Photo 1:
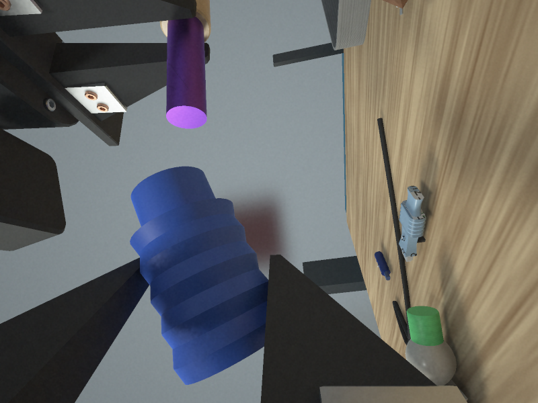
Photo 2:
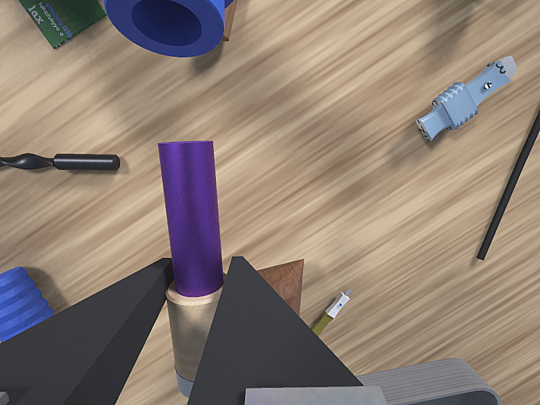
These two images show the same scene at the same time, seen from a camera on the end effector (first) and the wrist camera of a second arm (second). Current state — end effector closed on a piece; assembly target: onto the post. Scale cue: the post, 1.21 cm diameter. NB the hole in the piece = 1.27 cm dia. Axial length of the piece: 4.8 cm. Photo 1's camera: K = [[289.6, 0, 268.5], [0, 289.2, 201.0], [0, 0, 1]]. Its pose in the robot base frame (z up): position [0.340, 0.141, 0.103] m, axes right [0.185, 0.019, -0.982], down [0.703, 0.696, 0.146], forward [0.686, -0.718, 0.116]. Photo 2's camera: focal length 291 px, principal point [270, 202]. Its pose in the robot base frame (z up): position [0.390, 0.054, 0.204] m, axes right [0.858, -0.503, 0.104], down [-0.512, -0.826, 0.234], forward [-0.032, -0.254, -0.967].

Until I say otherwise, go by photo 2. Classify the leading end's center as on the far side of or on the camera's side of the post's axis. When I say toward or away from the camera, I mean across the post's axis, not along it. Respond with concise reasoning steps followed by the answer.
Photo 2: leading end at [167, 24], post at [186, 142]
Photo 1: leading end at [169, 186], post at [186, 118]
Let g be the gap along the axis, d the offset away from photo 2's camera, and s the offset to the right in photo 2
s ≈ -1.3 mm
In photo 2 it looks 21.9 mm out along the axis: 1.0 g + 0.04 d = 21.9
In photo 1 it looks -5.0 mm across the axis (right is positive): 0.83 d + 0.56 s = -5.0
Solving: g = 22.1 mm, d = -5.1 mm
Answer: camera's side
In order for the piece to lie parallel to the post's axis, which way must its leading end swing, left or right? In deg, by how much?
right, 7°
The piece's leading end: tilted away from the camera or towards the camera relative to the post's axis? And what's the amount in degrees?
towards, 20°
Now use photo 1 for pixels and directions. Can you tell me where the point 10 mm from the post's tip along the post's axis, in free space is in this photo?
[187, 146]
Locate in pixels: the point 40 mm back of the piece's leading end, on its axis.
[224, 321]
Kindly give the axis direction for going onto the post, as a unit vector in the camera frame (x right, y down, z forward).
[-0.09, -0.95, 0.30]
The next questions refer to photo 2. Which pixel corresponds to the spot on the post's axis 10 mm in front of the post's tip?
[181, 95]
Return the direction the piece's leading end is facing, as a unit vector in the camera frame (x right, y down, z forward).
[0.01, 0.99, -0.11]
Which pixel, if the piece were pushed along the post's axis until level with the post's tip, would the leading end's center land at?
[180, 143]
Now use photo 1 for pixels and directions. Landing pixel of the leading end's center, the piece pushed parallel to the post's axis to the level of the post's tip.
[170, 120]
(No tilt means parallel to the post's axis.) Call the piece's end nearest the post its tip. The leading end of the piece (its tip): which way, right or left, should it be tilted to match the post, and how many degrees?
Right, 20°
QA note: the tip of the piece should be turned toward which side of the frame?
Right
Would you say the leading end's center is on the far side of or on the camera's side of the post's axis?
far side
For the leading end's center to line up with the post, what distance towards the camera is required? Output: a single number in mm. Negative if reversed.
2.0
